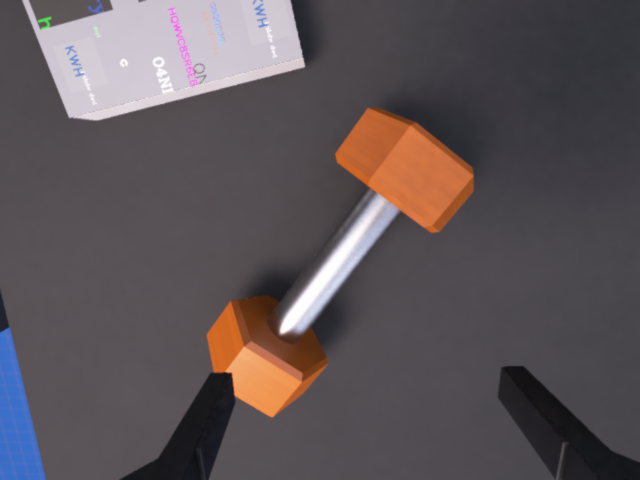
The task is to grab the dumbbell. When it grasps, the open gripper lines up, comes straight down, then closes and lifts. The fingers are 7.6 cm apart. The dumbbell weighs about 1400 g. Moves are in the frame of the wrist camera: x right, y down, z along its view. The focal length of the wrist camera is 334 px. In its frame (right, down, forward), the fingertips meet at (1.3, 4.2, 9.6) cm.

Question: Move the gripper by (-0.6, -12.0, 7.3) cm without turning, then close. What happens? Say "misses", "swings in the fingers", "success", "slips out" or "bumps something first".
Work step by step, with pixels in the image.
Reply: Open fingertips: (259, 86) and (410, 81)
Their height above the table: 3.2 cm
Way in: clear.
Between the pads: nothing. They close 0.7 cm to the side of it.
Answer: misses

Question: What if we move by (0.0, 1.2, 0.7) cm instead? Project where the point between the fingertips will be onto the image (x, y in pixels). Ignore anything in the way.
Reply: (362, 413)

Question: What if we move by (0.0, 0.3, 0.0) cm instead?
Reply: (365, 396)

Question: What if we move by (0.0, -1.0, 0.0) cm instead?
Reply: (365, 348)

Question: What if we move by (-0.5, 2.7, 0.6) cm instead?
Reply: (344, 462)

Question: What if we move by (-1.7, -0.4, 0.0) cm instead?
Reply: (308, 369)

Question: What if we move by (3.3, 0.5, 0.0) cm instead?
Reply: (478, 402)

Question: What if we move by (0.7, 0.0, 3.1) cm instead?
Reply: (373, 348)
